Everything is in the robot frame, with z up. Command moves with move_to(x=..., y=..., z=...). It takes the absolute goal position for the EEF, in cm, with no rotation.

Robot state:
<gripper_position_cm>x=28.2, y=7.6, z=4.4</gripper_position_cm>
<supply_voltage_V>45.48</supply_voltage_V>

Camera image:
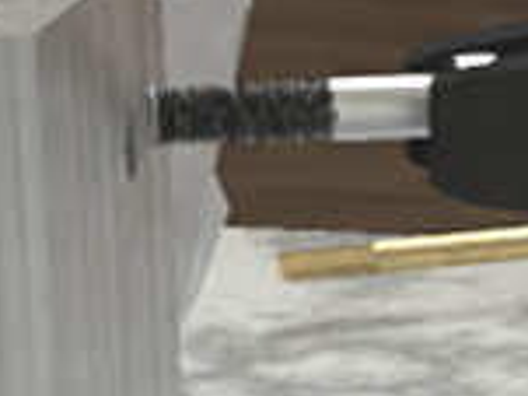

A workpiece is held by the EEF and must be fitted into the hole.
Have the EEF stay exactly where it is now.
move_to(x=28.2, y=7.6, z=4.4)
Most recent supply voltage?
45.48 V
